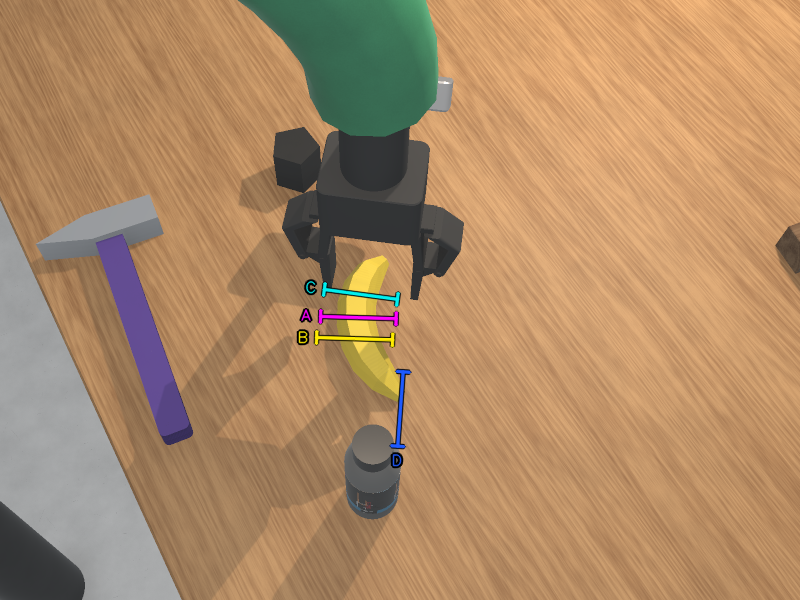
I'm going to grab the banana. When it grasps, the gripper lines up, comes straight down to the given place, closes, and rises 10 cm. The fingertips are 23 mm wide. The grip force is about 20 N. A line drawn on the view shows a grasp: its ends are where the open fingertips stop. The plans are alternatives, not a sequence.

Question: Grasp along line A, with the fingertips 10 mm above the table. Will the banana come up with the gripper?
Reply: Yes.

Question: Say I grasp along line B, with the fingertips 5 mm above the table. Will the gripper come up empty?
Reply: No.

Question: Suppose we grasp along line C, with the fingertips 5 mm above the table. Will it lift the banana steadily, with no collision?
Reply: Yes.
